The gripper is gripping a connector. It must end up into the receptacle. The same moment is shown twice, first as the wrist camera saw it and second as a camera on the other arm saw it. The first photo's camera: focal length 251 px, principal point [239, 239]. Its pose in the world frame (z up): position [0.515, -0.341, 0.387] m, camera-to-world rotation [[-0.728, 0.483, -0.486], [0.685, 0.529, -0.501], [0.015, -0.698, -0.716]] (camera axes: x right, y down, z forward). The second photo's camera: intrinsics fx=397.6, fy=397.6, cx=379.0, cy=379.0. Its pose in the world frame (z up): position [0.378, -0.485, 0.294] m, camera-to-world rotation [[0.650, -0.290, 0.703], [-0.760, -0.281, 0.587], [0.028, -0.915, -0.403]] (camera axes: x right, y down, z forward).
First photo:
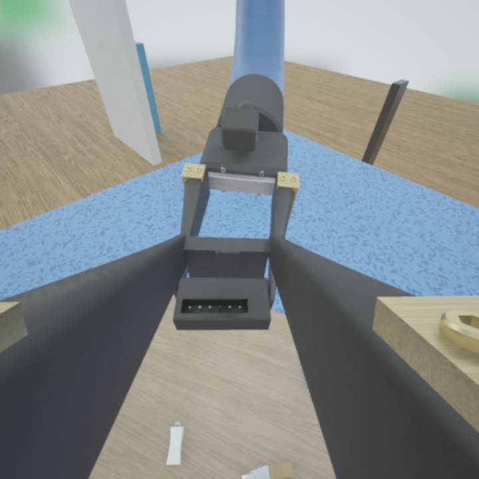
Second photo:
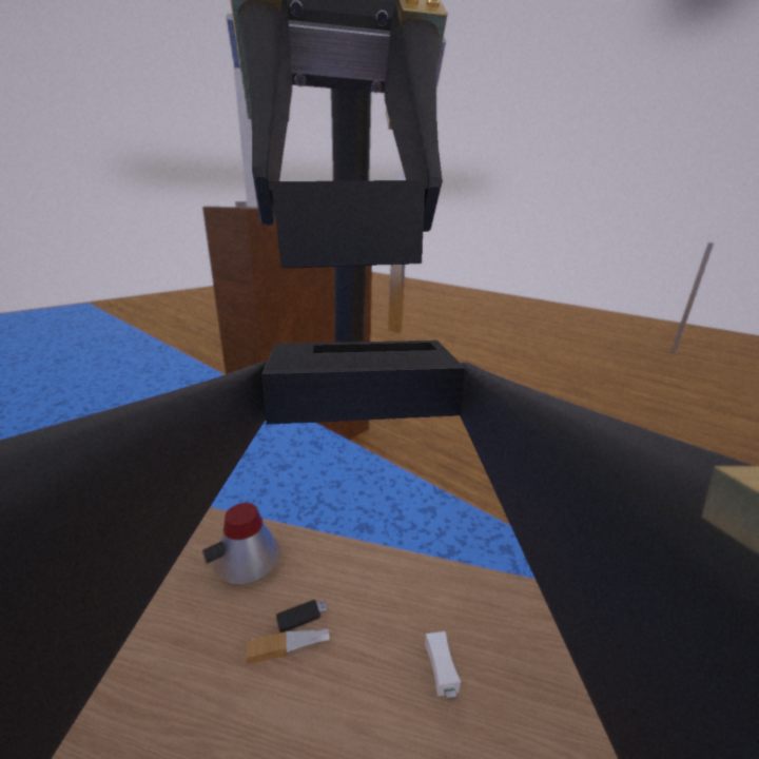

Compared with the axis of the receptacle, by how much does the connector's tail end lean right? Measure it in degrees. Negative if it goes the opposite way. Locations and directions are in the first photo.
2
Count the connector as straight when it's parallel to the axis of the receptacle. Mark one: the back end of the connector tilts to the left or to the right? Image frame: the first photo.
right
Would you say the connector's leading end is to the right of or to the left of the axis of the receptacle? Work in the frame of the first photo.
Right
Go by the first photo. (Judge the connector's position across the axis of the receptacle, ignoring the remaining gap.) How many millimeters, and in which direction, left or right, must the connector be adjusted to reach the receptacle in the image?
8 mm, left
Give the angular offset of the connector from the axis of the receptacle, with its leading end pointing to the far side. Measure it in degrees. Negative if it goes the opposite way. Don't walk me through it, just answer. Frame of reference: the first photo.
-5
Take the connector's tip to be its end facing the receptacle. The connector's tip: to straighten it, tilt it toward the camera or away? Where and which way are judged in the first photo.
Away, by 5°.
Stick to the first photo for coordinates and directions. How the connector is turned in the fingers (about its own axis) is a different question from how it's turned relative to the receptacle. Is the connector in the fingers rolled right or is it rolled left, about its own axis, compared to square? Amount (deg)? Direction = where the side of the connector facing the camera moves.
0°
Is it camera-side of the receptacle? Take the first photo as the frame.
No.
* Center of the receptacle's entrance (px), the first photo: [214, 305]
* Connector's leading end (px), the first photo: [226, 272]
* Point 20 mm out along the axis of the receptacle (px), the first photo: [212, 288]
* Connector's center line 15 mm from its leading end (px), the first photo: [227, 252]
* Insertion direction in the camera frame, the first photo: [-0.02, 0.66, 0.75]
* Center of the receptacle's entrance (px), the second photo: [374, 347]
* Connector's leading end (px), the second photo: [352, 263]
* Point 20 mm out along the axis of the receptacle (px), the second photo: [375, 285]
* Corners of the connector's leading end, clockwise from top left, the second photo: [284, 263], [415, 259], [422, 264], [281, 268]
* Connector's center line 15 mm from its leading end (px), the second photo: [349, 206]
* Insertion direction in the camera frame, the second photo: [-0.01, 0.94, 0.35]
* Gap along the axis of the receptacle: 27 mm
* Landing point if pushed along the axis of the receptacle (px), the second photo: [353, 353]
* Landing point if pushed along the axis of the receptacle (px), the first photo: [227, 296]
